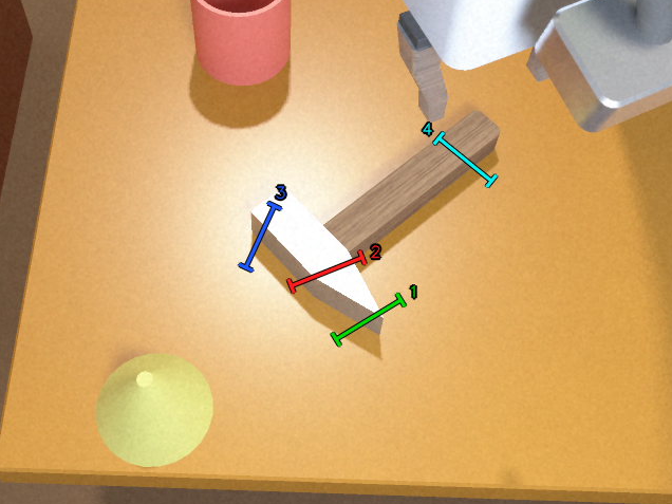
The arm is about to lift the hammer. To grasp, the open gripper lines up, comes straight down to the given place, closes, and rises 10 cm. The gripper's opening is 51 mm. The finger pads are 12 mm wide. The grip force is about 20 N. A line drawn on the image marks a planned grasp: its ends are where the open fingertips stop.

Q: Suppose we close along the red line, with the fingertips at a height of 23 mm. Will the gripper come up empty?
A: No.
